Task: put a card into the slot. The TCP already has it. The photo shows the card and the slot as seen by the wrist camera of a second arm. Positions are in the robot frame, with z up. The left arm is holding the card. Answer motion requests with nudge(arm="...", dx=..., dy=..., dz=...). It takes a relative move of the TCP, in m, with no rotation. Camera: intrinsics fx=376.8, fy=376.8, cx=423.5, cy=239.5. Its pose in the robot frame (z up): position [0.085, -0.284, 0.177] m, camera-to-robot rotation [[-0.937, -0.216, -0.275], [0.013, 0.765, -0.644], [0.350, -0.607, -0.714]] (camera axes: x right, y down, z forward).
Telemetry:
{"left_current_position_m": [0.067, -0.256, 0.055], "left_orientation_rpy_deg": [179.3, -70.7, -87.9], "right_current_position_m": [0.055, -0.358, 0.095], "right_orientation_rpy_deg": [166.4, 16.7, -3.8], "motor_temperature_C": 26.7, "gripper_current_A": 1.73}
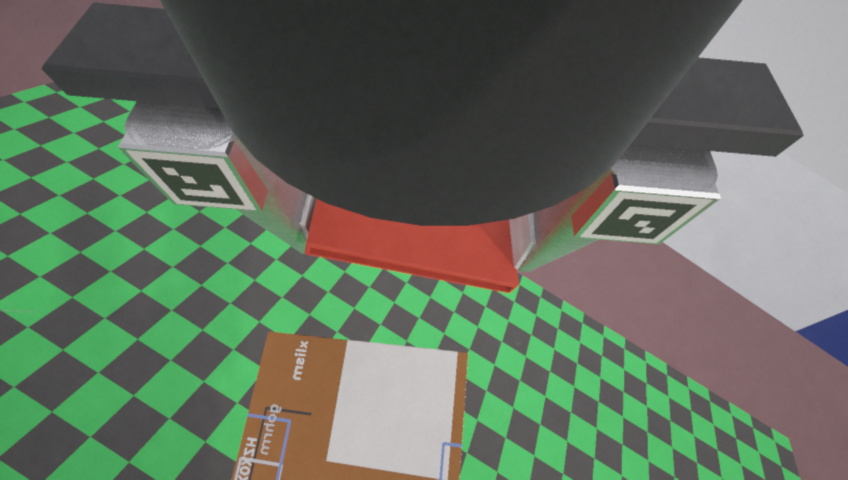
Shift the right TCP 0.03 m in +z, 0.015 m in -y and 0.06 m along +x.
nudge(arm="right", dx=0.060, dy=-0.015, dz=0.030)
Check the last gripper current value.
1.73 A
